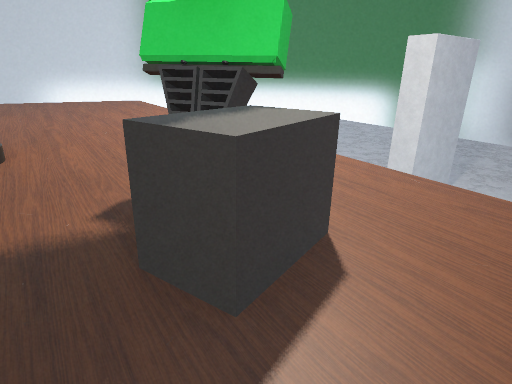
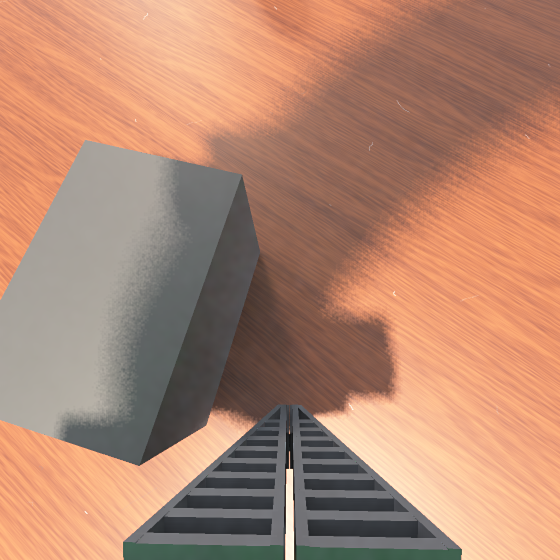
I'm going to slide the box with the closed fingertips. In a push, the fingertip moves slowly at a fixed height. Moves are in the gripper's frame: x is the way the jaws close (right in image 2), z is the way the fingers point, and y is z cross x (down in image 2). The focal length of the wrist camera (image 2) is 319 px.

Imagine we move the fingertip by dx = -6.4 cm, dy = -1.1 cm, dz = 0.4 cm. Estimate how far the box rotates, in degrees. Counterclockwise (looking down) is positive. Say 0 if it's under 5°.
-33

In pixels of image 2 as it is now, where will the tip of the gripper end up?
[157, 392]

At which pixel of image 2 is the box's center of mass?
[154, 302]
